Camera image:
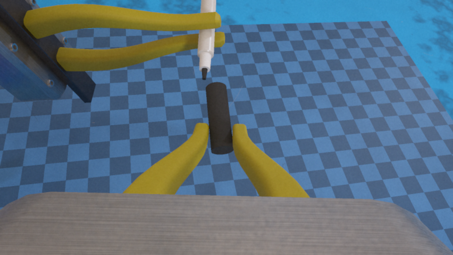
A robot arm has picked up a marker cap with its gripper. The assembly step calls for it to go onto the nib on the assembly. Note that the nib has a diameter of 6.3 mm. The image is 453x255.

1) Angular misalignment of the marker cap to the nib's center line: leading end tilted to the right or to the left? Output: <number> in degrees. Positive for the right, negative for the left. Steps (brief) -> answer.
Leading end at (215, 87)
30 mm back along its center line: (221, 140)
If it were straight, that would be at (213, 140)
The difference has a component of 7.7 px to the right
At about 2.1 px/mm, that's 7.7 / 2.1 = 3.7 mm
Its rear end leans asin(3.7 / 30) = 7° that way, so its leading end points to the left
Answer: -7

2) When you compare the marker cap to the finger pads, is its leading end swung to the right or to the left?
Left

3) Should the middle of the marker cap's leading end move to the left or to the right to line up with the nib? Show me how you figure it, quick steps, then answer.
Leading end at (215, 87), nib at (204, 79)
Gap along the axis ≈ 5.0 mm
Pushed straight on, it lands at (216, 79)
Its miss has a component of 12.2 px to the right
Scale that way ≈ 1.92 px/mm
Offset = 12.2 / 1.92 = 6.4 mm
Answer: Left

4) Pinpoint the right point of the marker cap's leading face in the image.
(226, 86)

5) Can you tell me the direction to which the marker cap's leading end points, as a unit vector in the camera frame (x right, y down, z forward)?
[-0.10, -0.90, 0.43]
